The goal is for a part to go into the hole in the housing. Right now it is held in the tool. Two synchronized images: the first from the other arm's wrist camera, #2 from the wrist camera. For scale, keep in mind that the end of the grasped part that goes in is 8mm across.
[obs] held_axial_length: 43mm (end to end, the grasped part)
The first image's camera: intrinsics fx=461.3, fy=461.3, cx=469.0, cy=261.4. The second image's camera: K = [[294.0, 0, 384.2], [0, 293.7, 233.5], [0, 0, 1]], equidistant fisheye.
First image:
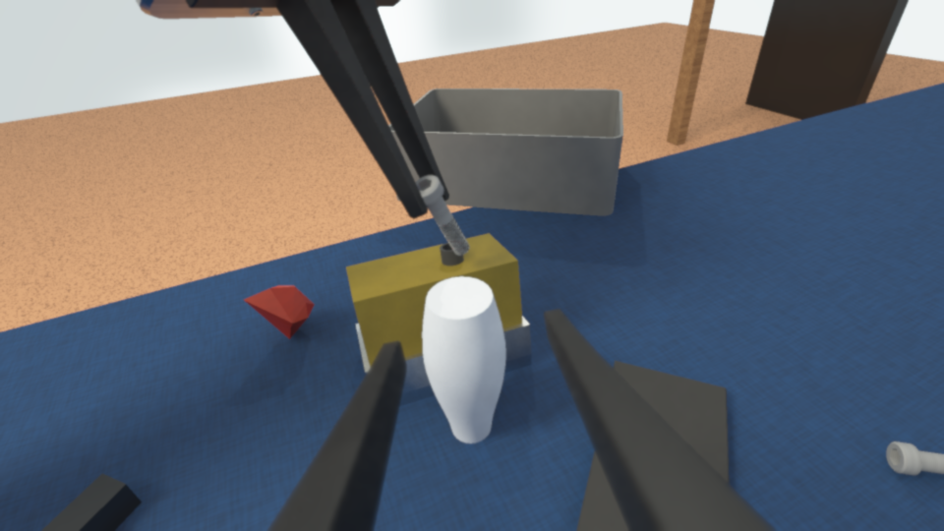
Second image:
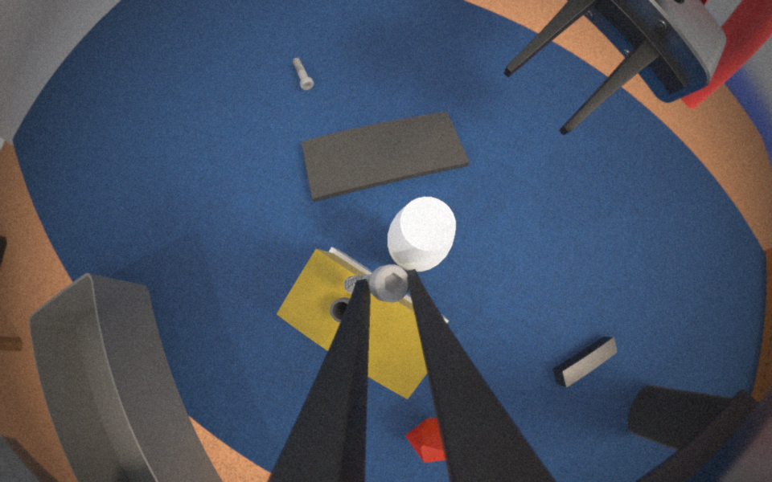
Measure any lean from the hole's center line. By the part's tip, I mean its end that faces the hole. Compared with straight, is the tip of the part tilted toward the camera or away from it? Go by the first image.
The tip is tilted 23.1° away from the camera.
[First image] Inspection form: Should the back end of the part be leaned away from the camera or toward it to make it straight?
The back end should be leaned 23.1° away from the camera.
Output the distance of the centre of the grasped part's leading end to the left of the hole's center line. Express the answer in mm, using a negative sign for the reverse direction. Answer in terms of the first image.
-5.3
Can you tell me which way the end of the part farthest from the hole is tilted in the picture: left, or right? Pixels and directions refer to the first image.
Left
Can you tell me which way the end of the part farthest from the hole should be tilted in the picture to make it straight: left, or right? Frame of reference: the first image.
Right
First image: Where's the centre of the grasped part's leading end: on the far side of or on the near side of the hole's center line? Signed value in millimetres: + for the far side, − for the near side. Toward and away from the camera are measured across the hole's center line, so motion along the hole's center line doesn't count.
-12.8
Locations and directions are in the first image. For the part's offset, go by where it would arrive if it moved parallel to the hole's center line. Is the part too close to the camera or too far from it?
Too close
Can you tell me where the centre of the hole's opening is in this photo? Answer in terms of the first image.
(450, 246)
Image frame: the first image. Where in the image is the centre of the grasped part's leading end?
(462, 249)
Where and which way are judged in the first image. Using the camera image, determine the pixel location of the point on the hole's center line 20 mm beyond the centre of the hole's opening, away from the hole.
(445, 209)
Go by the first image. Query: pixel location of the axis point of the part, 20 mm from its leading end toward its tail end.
(446, 221)
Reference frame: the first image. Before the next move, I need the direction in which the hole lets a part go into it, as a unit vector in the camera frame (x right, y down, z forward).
[0.11, 0.89, 0.43]
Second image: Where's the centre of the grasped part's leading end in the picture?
(351, 284)
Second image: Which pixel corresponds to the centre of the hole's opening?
(341, 310)
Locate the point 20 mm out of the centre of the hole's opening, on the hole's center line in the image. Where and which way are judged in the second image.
(331, 317)
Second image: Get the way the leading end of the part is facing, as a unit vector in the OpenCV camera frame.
[-0.41, 0.17, 0.89]
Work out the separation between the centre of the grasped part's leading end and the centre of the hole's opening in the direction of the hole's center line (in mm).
3.4 mm
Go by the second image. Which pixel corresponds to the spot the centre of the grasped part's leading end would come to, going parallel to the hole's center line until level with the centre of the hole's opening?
(353, 284)
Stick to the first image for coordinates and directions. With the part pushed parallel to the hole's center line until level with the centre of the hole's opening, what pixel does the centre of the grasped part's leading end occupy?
(463, 255)
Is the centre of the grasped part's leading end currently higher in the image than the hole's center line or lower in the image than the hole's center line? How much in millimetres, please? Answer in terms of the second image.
Higher, 12.7 mm
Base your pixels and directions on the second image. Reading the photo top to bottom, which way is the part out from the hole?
Toward the top
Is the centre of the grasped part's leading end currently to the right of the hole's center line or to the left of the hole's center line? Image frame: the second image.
Right
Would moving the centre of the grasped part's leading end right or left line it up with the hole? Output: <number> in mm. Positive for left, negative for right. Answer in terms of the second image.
+5.5
